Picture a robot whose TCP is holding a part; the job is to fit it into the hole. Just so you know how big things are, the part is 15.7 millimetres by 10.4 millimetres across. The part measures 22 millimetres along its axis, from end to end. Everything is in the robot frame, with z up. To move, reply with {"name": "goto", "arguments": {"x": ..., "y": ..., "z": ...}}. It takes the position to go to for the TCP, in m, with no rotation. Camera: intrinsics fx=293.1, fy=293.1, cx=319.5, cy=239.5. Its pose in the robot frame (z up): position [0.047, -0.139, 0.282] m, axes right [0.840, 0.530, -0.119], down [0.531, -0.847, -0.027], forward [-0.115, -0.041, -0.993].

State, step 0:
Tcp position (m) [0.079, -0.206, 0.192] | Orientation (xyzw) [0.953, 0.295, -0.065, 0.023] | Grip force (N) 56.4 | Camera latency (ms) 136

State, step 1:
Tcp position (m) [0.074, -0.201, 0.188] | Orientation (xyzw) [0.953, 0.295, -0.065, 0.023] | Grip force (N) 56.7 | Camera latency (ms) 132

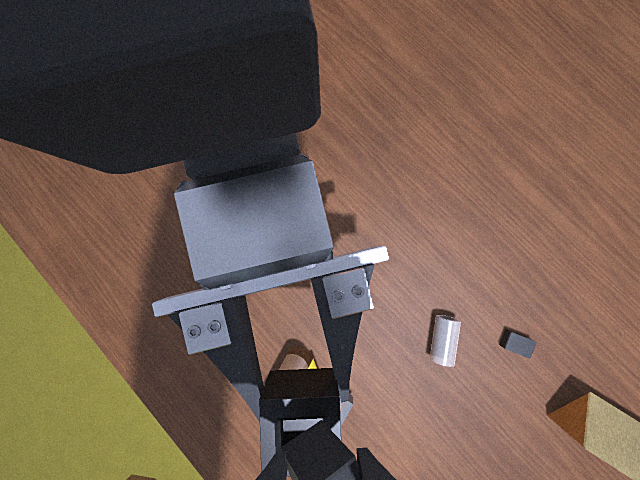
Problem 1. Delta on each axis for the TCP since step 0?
[-0.005, 0.005, -0.004]

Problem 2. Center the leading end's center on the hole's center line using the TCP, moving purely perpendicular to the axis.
{"name": "goto", "arguments": {"x": 0.074, "y": -0.204, "z": 0.188}}
